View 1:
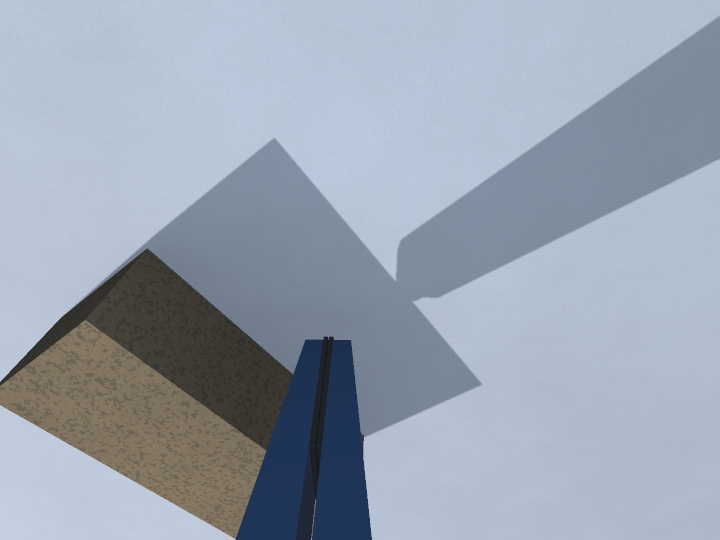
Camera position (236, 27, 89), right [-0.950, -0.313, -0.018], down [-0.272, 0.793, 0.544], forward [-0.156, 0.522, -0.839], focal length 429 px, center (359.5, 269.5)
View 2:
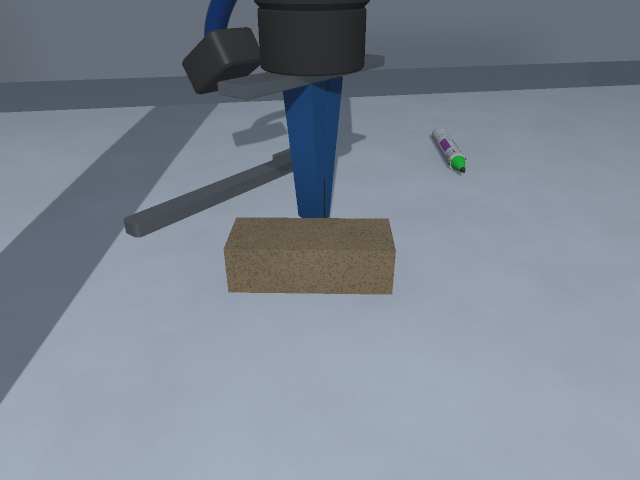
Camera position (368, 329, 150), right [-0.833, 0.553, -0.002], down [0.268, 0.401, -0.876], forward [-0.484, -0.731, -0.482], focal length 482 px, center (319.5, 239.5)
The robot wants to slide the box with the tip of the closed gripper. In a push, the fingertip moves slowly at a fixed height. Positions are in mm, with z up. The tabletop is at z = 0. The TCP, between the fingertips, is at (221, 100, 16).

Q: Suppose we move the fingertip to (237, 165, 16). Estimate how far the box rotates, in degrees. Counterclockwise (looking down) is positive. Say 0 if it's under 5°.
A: -49

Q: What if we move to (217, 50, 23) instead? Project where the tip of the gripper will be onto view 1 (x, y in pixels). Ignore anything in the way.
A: (430, 193)
